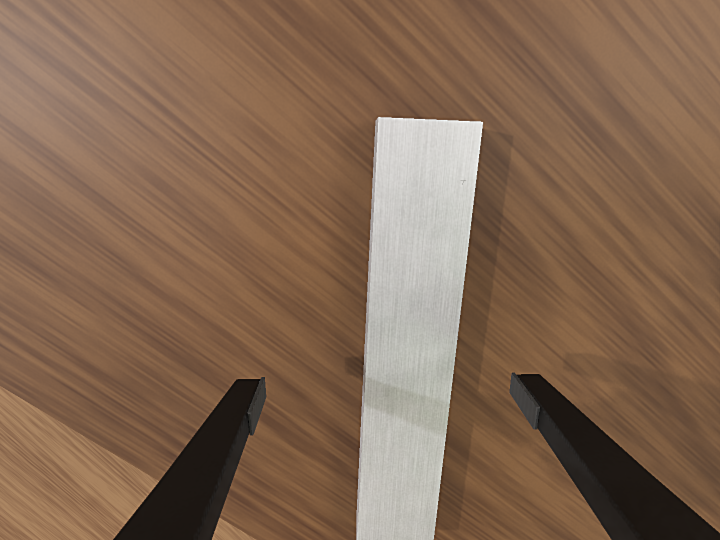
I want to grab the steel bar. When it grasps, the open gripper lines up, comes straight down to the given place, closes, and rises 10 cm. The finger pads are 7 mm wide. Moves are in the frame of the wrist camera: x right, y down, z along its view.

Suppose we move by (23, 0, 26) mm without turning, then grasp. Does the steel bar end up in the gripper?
Yes

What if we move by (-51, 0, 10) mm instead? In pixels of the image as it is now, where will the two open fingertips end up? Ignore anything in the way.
(107, 377) and (333, 373)

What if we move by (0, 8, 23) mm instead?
(281, 391) and (485, 387)
